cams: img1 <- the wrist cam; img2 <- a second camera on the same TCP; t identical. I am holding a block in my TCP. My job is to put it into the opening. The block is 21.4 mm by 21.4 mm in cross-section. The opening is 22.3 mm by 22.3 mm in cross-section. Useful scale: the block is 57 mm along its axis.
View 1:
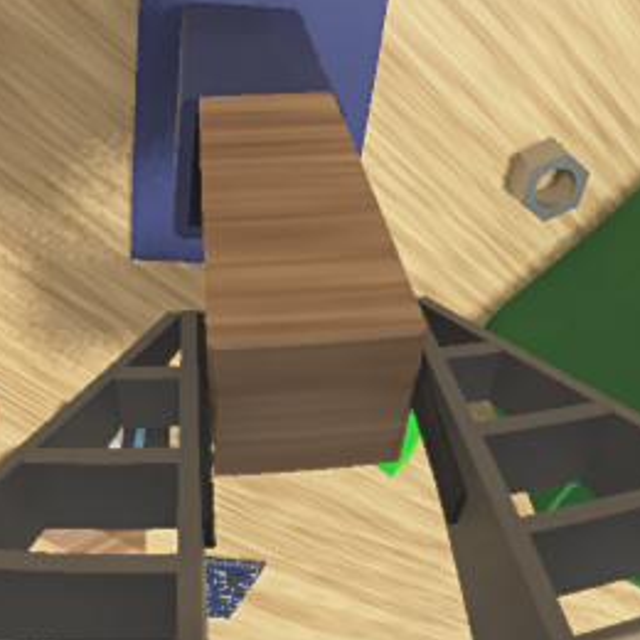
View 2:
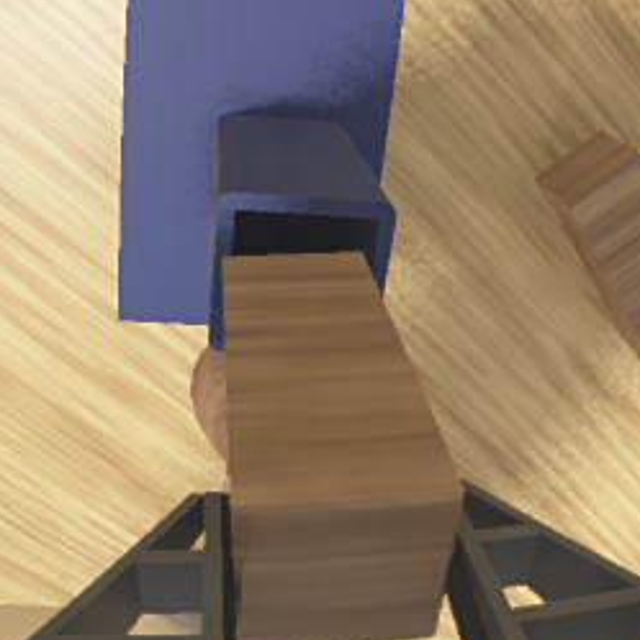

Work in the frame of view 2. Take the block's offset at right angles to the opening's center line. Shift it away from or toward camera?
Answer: Toward
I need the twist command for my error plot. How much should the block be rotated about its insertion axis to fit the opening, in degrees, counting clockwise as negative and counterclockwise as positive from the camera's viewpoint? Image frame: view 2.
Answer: -6°
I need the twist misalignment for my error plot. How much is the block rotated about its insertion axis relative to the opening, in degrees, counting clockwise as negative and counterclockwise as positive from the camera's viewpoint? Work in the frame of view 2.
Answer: 6°
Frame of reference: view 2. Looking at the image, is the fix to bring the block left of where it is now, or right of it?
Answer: The fix is to bring it right.
